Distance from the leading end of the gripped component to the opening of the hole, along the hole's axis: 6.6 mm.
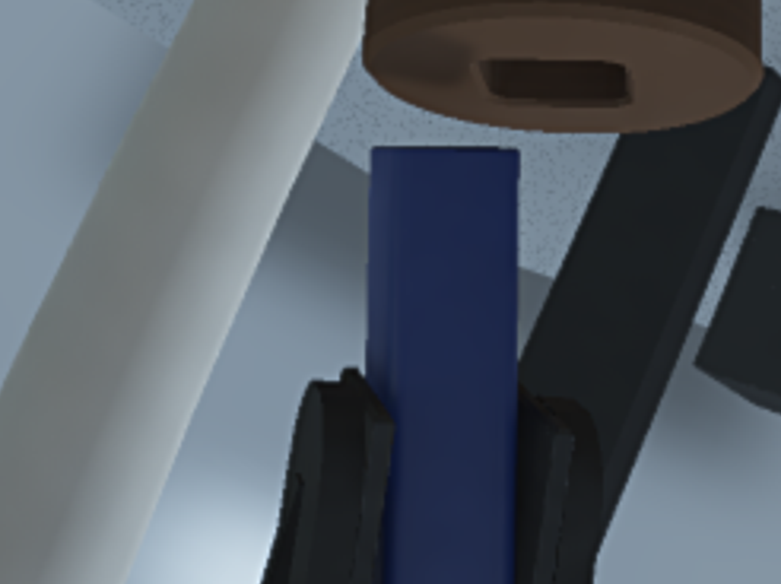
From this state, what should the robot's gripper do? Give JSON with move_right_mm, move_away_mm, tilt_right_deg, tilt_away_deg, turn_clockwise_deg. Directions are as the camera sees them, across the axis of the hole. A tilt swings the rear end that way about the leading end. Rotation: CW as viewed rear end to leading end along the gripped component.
{"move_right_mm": 9.9, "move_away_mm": 0.1, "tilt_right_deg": -3, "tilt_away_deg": -14, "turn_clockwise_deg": -24}

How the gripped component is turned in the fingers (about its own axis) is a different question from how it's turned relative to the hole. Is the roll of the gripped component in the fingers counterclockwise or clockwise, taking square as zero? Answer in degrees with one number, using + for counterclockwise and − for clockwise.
-1

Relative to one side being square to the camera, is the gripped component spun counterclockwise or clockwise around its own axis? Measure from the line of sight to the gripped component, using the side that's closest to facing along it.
Clockwise

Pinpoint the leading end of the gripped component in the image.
(443, 146)

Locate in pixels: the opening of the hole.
(554, 84)

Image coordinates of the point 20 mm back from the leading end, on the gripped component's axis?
(440, 367)

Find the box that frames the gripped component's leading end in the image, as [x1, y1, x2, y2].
[366, 145, 525, 147]

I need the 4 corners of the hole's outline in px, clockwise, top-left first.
(472, 60), (624, 63), (628, 106), (491, 104)

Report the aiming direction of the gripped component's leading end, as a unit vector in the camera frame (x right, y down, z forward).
[0.01, -1.00, 0.09]

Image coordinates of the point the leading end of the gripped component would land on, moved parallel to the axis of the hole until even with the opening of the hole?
(448, 78)
